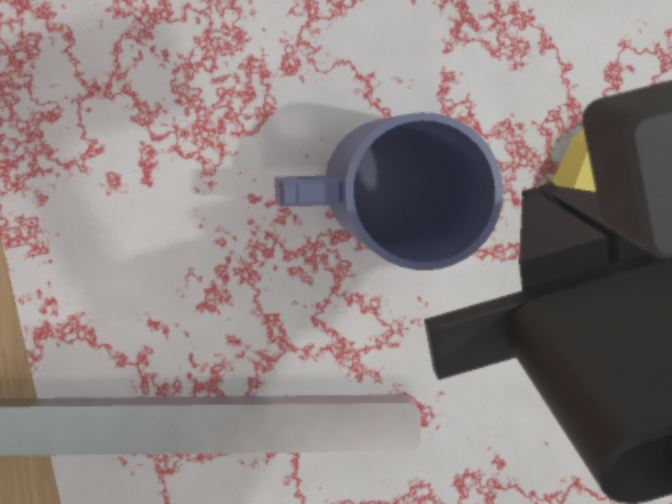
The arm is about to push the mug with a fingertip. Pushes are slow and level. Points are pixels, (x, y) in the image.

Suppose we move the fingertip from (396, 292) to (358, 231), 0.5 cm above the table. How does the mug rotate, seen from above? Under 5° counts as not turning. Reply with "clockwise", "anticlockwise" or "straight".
clockwise
